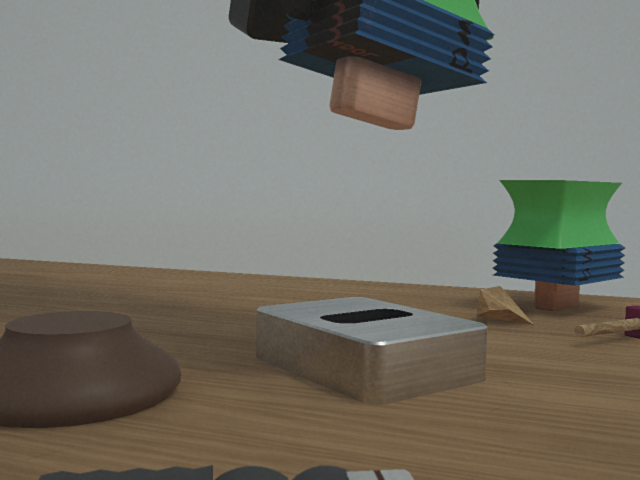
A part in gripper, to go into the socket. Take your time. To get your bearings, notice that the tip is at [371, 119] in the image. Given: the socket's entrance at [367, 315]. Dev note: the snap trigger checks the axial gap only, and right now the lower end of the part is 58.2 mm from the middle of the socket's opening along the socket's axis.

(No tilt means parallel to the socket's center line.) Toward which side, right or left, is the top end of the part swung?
right
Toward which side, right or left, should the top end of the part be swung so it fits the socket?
left
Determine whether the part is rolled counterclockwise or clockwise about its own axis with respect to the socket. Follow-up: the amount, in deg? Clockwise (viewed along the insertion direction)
Clockwise, 4°
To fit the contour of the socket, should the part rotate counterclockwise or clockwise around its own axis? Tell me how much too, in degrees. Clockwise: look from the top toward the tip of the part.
Counterclockwise, 4°
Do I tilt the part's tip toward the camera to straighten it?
No.
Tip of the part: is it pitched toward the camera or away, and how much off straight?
Toward, 6°
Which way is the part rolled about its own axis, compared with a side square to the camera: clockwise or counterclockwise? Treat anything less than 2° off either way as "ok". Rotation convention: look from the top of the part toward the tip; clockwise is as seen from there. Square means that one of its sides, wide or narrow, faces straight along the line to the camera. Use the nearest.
Counterclockwise
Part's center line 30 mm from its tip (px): [387, 19]
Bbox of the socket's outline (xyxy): [320, 308, 413, 323]
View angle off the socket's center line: 79°
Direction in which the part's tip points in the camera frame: [-0.16, 0.99, -0.02]
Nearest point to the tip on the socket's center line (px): [371, 119]
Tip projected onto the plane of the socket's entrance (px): [367, 315]
